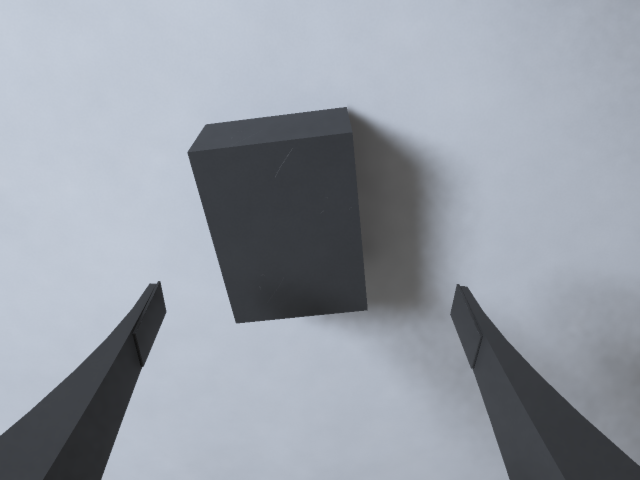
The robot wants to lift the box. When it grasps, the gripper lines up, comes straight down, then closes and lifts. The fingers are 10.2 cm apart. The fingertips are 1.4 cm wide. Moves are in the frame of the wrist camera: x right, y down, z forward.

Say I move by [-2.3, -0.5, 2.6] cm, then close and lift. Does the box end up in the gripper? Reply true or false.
false

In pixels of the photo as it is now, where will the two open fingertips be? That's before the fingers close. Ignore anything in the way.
[128, 276] and [378, 279]
